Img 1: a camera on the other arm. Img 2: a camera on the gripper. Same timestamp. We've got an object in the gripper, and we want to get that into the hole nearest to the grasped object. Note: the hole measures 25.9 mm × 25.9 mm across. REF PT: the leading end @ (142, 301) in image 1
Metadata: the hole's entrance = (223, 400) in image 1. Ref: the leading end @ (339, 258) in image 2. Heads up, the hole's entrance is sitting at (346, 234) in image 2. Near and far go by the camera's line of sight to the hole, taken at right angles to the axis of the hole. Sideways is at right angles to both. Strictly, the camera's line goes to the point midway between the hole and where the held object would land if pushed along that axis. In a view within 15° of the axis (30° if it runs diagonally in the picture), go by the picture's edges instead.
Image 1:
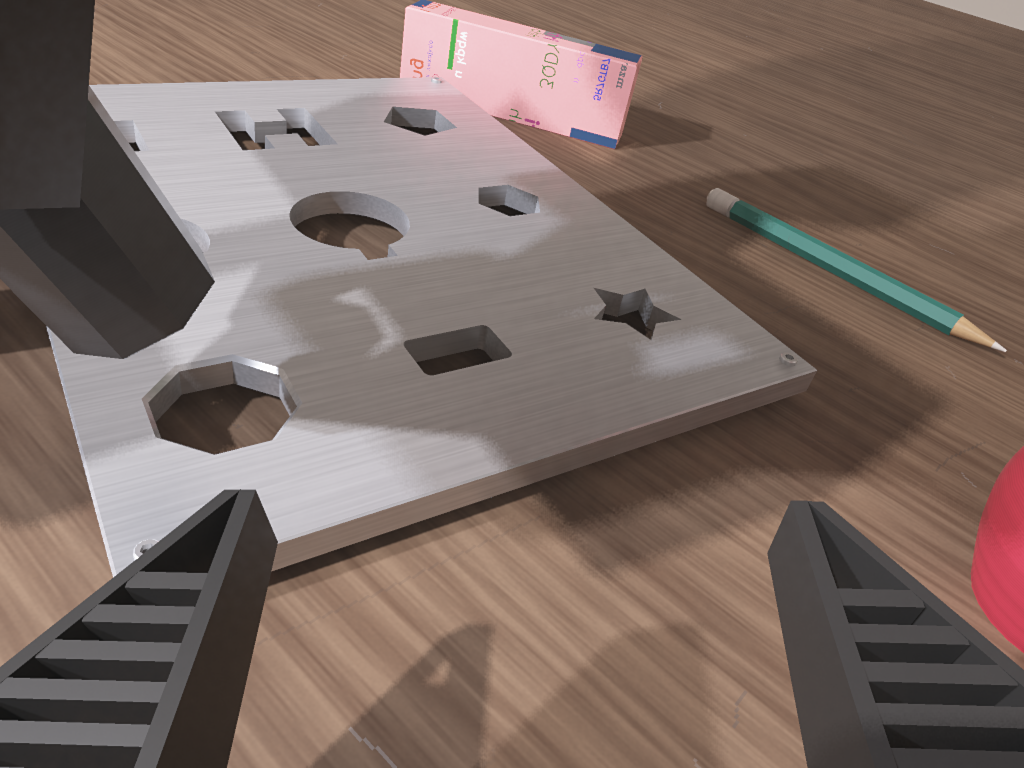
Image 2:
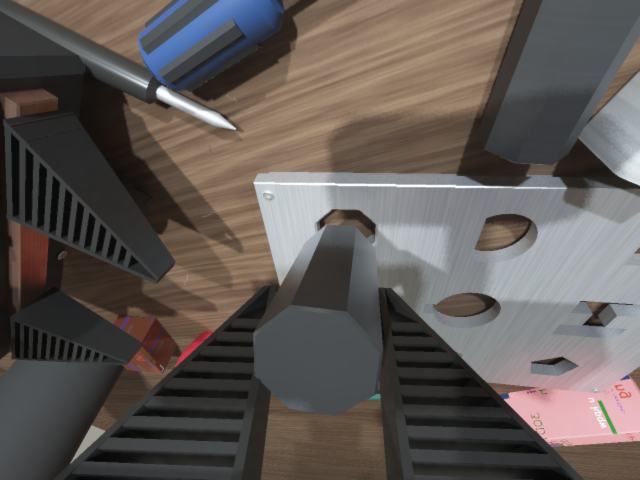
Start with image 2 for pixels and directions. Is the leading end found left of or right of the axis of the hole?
left
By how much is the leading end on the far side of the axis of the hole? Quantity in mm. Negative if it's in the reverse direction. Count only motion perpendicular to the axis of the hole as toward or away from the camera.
-12.1
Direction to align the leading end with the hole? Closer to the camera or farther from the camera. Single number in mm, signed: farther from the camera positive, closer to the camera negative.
12.1
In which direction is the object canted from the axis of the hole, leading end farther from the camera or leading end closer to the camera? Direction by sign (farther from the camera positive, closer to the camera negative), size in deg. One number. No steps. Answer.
25
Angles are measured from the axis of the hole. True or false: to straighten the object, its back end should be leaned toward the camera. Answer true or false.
false
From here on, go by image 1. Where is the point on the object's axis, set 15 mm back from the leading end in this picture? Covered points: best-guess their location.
(87, 234)
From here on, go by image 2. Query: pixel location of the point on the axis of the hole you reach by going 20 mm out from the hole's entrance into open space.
(342, 267)
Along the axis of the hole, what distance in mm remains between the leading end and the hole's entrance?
26.2 mm
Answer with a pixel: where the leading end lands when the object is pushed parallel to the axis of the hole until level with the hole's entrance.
(344, 212)
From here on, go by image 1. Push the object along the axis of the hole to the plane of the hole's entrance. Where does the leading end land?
(158, 417)
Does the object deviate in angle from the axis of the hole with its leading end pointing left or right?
right
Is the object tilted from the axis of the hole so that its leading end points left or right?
right
